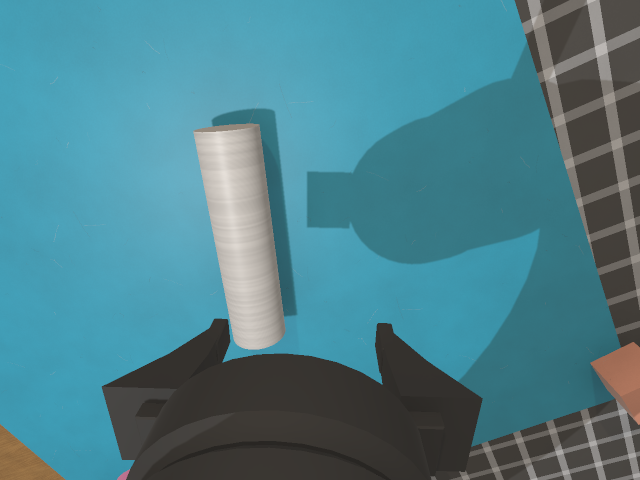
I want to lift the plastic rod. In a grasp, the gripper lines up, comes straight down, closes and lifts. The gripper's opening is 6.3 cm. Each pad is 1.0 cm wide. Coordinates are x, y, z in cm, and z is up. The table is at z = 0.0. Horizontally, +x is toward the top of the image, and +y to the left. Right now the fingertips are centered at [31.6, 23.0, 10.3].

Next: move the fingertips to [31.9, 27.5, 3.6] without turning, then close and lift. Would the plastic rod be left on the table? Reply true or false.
true

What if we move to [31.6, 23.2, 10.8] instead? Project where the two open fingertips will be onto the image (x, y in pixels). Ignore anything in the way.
[221, 337] and [371, 341]

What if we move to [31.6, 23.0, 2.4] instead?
[261, 253] and [361, 256]

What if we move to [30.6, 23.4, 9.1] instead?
[228, 331] and [362, 335]

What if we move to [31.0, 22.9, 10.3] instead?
[232, 342] and [376, 346]

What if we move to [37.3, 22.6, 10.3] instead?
[223, 204] and [393, 208]

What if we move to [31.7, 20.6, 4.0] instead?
[296, 264] and [404, 267]

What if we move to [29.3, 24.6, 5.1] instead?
[227, 307] and [335, 310]

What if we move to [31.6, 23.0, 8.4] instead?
[239, 306] and [371, 310]
